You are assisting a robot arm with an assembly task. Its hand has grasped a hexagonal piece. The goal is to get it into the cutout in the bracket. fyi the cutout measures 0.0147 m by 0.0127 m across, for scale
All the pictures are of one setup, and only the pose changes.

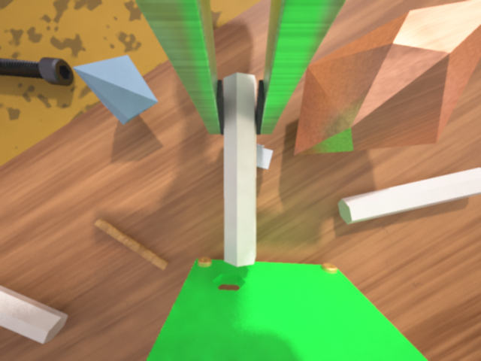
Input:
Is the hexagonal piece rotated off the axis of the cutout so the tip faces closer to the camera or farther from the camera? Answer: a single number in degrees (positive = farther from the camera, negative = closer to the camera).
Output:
0

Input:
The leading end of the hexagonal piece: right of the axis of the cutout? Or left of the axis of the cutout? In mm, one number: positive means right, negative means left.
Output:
+4

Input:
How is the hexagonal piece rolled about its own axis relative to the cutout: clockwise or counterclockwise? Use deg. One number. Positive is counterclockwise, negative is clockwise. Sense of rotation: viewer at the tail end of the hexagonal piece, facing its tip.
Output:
+19

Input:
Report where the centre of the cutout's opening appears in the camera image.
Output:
(229, 281)

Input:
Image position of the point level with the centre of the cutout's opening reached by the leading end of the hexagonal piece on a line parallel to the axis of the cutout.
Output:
(239, 285)

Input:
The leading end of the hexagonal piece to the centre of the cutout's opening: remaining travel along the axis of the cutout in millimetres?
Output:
11 mm

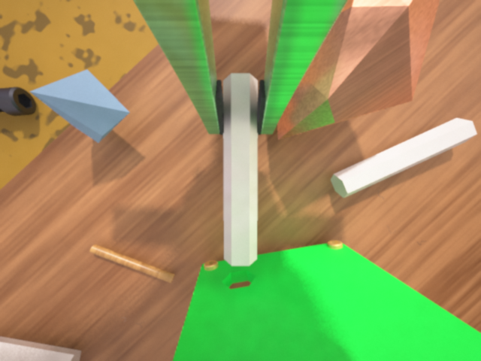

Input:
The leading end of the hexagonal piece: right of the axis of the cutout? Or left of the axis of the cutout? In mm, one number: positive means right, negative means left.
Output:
+2

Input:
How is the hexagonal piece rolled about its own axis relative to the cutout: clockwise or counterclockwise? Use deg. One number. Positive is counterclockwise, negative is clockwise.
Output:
-3

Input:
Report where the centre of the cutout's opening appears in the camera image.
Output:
(239, 278)

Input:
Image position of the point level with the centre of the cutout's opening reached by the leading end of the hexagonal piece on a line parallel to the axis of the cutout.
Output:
(243, 279)

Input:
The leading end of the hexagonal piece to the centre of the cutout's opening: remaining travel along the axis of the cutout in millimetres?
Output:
9 mm

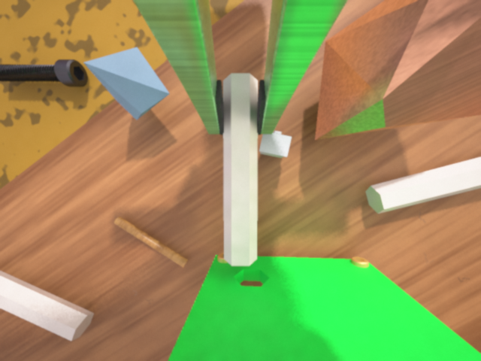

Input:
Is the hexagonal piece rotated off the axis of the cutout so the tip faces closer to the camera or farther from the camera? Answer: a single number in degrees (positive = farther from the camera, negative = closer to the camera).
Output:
0

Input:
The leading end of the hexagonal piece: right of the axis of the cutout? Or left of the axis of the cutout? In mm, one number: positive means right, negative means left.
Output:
-5

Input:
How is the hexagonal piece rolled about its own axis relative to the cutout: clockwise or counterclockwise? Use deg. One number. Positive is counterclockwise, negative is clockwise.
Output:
+4

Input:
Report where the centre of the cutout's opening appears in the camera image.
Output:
(251, 277)

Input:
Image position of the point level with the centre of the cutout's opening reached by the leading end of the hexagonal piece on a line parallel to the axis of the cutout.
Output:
(240, 274)

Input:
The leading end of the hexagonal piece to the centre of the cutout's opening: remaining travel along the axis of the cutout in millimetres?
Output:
7 mm

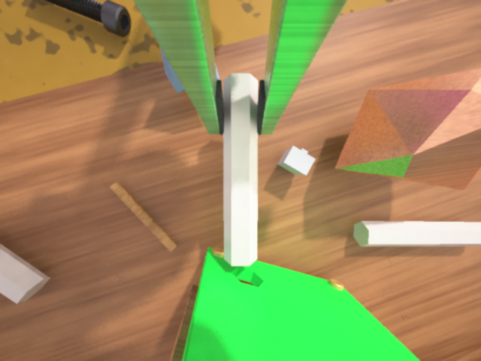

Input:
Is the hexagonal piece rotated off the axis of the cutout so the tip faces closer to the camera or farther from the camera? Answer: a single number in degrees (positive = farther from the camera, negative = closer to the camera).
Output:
+5

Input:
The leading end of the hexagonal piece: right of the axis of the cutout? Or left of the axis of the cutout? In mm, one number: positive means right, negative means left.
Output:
-5

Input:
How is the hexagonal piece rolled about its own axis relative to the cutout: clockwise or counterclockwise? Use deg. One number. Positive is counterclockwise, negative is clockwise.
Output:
-4

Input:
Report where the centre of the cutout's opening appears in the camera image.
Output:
(247, 276)

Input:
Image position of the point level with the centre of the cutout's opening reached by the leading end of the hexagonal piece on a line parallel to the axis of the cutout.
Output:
(235, 273)

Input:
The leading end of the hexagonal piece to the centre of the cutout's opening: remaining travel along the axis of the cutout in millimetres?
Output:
7 mm

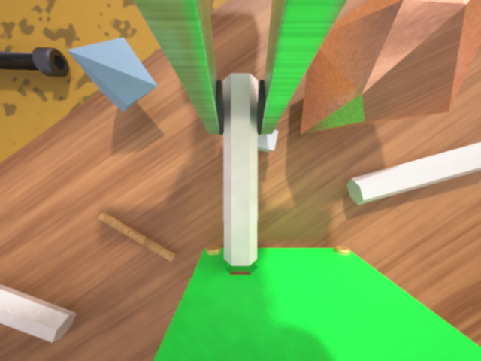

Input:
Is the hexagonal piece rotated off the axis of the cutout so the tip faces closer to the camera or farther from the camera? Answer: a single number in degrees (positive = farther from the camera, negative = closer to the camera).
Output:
0

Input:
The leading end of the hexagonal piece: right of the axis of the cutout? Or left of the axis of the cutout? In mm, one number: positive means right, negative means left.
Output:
0

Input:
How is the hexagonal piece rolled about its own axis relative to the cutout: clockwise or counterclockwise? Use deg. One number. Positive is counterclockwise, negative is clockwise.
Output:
0

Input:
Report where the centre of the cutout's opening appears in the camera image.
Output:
(240, 267)

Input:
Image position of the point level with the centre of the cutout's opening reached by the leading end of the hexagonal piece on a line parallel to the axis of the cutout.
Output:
(240, 267)

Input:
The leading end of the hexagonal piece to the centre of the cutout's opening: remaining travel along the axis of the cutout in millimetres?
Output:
3 mm

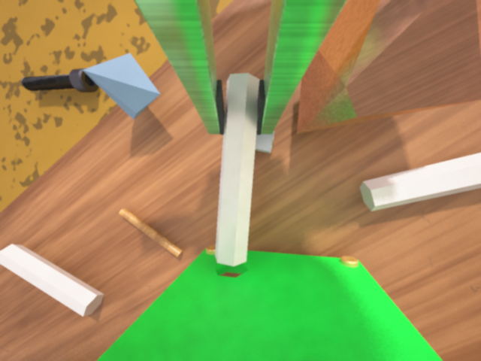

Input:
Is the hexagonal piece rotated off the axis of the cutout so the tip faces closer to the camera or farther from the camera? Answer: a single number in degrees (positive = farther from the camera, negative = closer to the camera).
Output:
+1

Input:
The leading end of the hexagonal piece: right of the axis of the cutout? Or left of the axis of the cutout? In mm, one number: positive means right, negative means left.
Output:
0

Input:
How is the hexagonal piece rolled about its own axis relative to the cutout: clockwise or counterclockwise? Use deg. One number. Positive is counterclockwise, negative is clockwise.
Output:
-5

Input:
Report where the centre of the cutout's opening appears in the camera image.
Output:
(230, 268)

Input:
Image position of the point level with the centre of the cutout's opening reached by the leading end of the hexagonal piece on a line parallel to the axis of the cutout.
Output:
(230, 268)

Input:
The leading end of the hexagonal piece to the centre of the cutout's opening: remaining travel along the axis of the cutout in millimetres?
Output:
4 mm

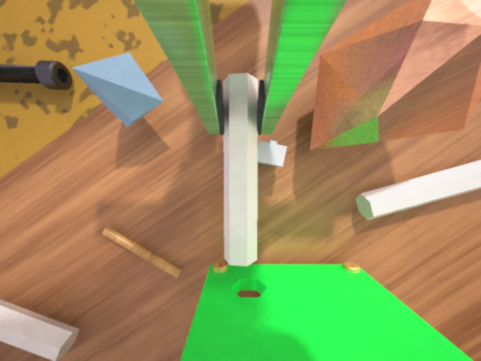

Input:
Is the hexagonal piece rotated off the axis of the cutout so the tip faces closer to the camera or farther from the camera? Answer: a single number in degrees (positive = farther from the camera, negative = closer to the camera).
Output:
0

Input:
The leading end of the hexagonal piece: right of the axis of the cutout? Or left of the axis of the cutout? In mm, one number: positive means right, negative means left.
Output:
-4

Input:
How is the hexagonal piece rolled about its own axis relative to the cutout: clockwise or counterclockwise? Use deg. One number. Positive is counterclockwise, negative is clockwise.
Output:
-8

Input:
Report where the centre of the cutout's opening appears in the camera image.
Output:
(249, 287)

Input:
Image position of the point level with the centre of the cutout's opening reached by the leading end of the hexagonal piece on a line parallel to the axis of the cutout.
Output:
(240, 284)

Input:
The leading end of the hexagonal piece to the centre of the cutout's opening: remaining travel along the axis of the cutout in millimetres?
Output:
11 mm

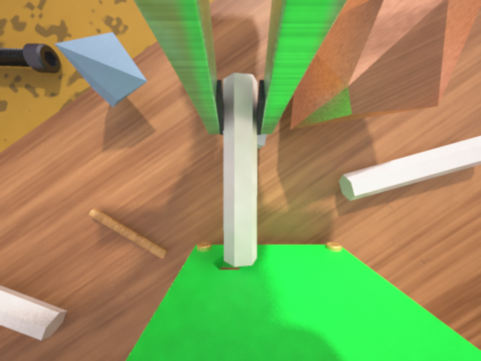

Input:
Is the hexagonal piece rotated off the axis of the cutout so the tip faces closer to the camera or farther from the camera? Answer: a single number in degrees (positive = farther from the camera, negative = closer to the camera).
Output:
0

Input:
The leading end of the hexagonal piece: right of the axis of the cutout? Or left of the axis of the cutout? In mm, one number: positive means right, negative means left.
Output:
+4

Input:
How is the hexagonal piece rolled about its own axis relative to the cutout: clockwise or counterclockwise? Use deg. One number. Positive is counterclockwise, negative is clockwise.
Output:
+11

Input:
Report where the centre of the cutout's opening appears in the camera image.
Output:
(229, 262)

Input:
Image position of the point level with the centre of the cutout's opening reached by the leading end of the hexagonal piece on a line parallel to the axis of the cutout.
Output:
(240, 262)

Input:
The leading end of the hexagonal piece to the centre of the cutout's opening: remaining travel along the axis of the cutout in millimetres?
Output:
1 mm
